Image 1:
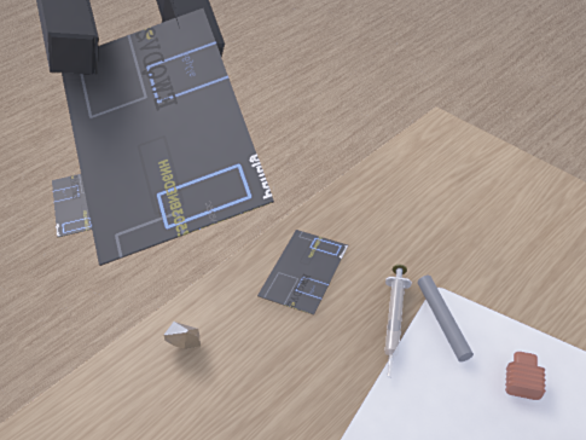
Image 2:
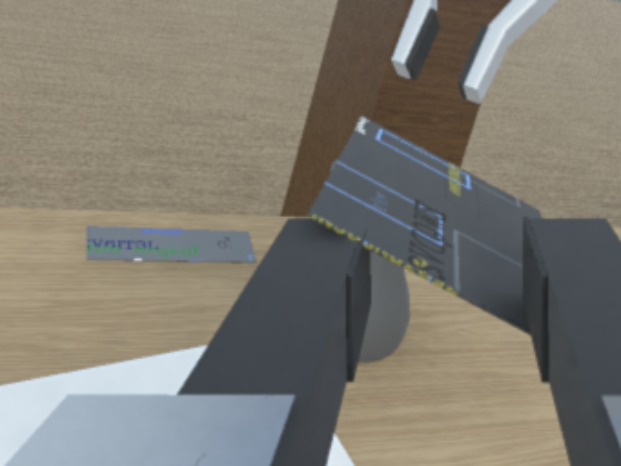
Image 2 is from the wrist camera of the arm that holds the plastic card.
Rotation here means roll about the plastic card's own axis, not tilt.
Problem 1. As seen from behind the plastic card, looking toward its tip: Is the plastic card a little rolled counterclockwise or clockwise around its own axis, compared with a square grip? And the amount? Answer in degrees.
Clockwise, 28.2°
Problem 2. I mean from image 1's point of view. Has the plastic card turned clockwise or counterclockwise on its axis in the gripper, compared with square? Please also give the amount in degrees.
Counterclockwise, 28.2°
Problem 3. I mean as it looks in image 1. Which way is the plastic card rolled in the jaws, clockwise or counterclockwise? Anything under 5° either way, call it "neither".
Counterclockwise
